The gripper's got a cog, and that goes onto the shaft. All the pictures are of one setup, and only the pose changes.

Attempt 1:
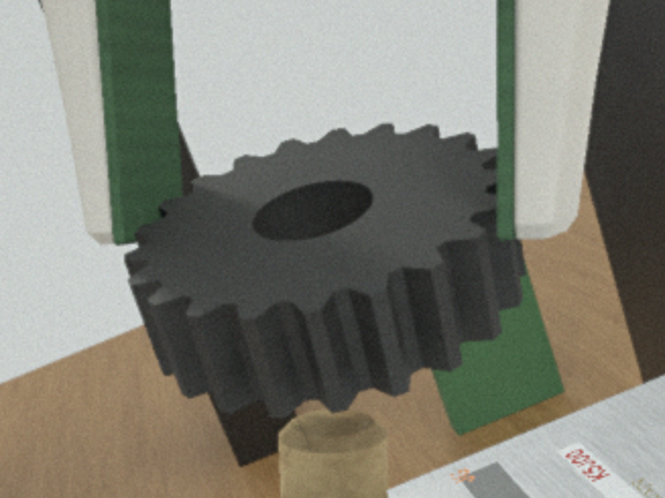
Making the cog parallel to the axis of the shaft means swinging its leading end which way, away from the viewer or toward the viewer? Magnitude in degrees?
Toward, 18°

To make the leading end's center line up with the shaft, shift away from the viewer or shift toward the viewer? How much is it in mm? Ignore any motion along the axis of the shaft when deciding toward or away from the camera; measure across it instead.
Toward, 2.1 mm

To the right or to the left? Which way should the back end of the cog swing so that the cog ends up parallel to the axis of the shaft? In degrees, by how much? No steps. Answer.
Right, 11°

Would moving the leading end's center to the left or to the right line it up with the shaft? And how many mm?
Left, 0.8 mm
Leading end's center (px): (336, 302)
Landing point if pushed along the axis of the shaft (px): (339, 415)

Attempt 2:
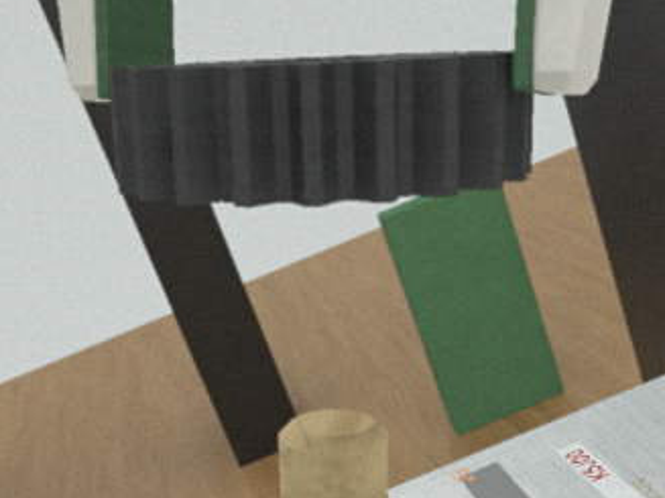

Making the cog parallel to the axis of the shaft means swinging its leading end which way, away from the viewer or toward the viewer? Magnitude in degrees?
0°

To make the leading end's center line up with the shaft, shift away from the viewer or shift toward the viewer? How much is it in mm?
Away, 4.0 mm

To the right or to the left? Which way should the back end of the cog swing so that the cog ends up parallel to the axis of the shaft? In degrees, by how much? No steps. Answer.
0°

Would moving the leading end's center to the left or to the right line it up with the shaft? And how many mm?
Right, 0.3 mm
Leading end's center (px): (322, 177)
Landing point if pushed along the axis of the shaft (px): (329, 434)

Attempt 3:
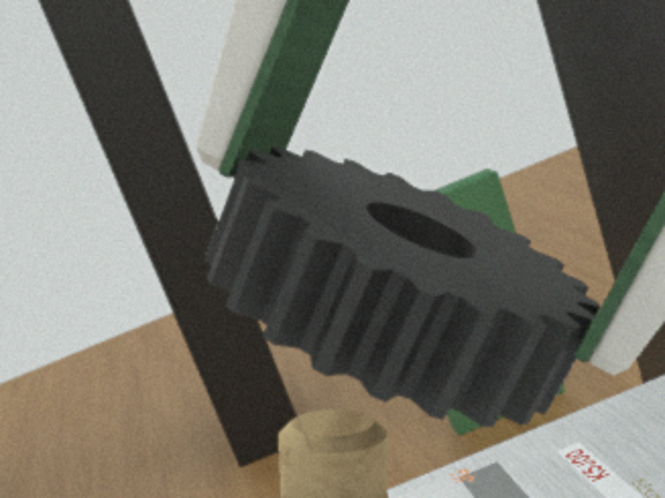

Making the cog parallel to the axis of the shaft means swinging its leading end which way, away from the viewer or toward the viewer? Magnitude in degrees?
Toward, 8°

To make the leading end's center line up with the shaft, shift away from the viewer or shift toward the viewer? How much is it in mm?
Toward, 2.8 mm

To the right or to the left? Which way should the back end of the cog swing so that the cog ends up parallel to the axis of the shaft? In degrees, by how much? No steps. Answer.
Left, 24°

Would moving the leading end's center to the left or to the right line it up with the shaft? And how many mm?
Left, 5.4 mm
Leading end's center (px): (379, 322)
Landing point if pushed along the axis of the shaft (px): (381, 413)
